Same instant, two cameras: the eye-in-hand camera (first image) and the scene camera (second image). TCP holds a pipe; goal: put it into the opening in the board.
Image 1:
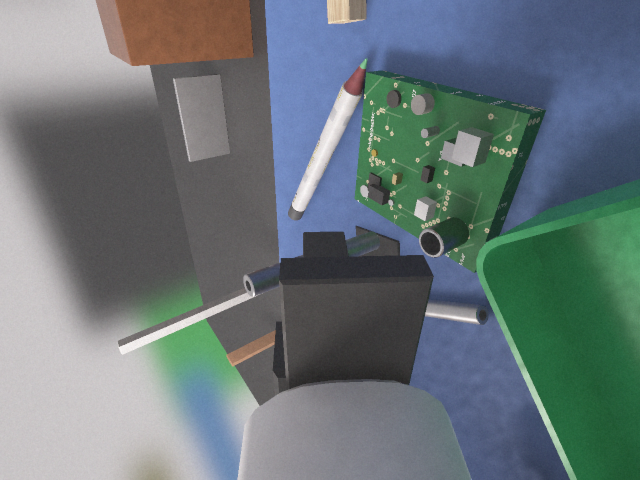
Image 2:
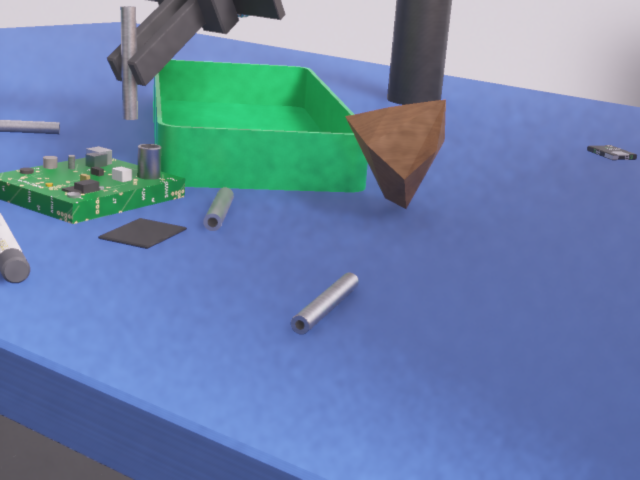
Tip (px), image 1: (373, 240)
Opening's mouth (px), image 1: (430, 243)
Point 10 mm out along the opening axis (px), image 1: (413, 252)
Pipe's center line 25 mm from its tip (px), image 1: (324, 258)
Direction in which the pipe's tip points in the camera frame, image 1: [0.80, -0.26, 0.54]
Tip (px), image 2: (130, 118)
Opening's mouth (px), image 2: (149, 146)
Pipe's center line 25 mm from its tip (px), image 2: (129, 69)
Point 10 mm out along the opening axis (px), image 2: (150, 127)
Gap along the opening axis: 16.6 mm
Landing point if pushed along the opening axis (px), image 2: (129, 150)
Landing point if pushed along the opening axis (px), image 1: (401, 228)

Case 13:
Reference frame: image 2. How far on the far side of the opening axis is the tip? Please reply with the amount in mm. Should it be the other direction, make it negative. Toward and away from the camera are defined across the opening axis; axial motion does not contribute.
-11.8

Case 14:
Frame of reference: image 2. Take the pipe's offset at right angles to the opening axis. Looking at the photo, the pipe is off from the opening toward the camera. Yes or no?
Yes

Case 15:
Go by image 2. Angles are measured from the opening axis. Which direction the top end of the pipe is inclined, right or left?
It is inclined to the left.

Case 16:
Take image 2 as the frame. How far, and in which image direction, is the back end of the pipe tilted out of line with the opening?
2° to the left

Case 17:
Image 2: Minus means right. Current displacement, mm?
10.3 mm

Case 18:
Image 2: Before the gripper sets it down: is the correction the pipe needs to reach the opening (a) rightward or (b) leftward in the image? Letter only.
a

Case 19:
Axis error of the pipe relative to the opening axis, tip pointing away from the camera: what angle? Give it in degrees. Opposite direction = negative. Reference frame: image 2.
-3

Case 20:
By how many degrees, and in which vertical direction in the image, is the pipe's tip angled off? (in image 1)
2° down
